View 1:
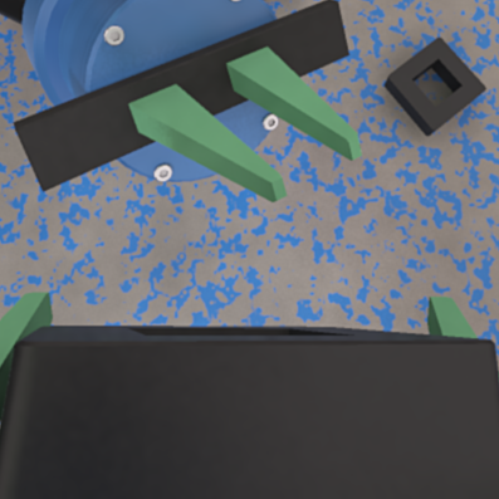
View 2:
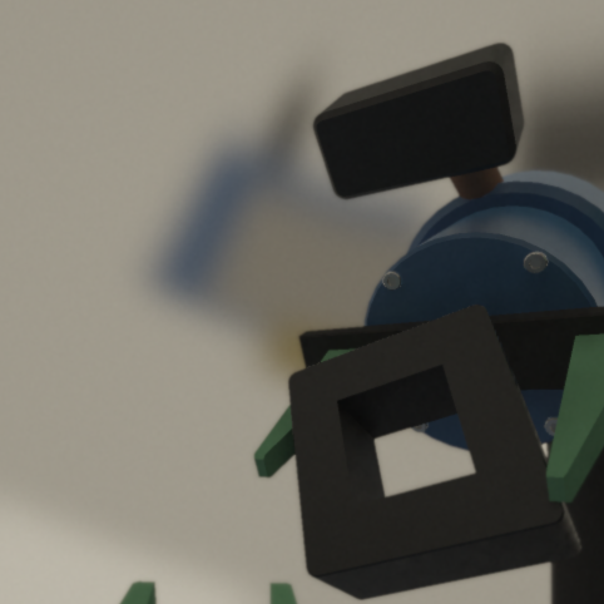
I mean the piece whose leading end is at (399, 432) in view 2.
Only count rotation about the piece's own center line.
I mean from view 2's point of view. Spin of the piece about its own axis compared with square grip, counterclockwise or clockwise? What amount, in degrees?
20 degrees counterclockwise
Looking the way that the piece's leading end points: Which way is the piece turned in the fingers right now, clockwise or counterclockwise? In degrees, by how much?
20 degrees clockwise
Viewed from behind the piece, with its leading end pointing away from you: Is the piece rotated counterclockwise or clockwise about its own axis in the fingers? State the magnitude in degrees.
20 degrees clockwise
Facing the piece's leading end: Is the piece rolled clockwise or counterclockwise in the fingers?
counterclockwise
